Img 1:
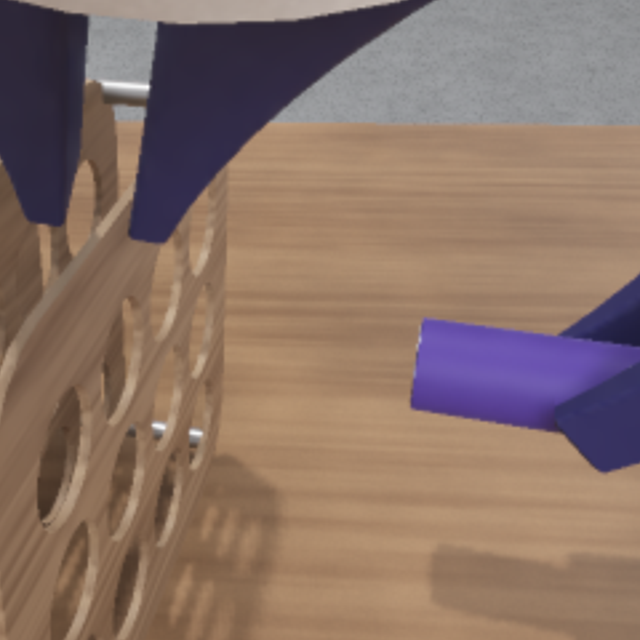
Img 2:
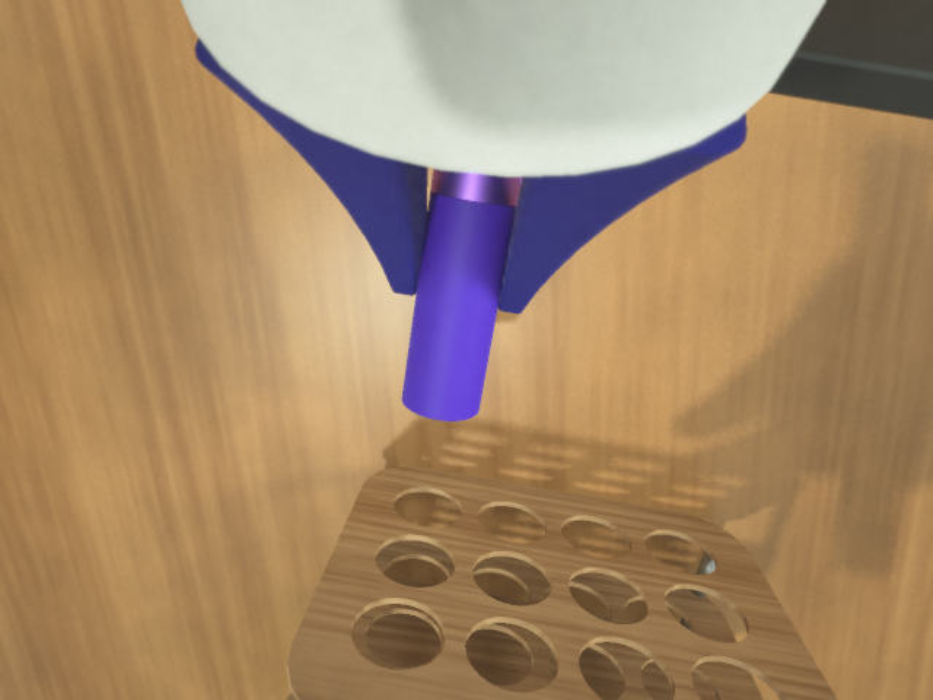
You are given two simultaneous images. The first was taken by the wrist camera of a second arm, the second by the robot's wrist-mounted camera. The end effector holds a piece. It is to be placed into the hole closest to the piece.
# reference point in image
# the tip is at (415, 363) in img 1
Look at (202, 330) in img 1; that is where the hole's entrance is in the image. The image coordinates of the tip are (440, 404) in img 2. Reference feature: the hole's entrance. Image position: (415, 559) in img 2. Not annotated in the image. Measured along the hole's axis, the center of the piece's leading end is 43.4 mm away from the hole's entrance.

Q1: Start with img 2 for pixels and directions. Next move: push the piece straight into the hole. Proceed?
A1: Yes. It's lined up and straight, so slide it straight in.
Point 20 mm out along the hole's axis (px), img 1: (297, 344)
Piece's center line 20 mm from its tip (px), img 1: (523, 379)
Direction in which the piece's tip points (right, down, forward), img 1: [-0.94, -0.14, 0.30]
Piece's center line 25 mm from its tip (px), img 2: (456, 301)
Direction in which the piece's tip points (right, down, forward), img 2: [-0.16, 0.94, 0.31]
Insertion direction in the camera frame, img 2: [-0.16, 0.94, 0.31]
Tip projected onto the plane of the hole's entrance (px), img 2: (415, 559)
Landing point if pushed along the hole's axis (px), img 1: (202, 331)
